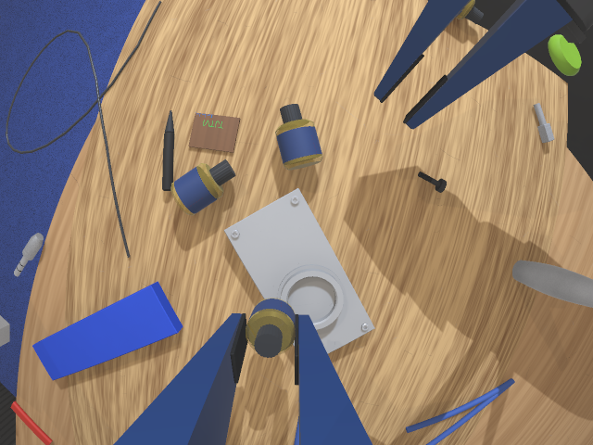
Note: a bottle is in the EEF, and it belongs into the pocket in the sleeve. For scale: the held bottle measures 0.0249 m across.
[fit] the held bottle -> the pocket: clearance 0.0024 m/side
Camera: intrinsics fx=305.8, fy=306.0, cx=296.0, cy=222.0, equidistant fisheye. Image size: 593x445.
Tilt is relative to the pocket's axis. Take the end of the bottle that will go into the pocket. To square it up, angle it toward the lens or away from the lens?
Toward the lens
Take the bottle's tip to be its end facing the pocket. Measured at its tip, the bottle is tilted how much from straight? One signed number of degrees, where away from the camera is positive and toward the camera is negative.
+2°
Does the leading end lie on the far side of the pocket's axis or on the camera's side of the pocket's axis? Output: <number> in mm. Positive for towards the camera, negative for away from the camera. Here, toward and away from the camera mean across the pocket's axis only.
-4.4
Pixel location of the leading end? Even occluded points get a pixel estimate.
[273, 317]
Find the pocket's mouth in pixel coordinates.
[312, 301]
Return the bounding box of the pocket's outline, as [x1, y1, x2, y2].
[287, 278, 336, 323]
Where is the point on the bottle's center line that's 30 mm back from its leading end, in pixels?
[269, 338]
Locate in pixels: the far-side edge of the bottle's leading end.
[274, 333]
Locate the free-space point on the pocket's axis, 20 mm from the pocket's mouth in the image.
[314, 313]
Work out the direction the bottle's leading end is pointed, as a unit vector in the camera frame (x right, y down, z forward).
[0.00, -0.04, 1.00]
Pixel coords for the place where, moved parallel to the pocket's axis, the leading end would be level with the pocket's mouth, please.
[274, 309]
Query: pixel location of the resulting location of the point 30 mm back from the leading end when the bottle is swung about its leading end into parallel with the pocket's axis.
[270, 339]
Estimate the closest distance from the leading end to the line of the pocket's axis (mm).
23.5 mm
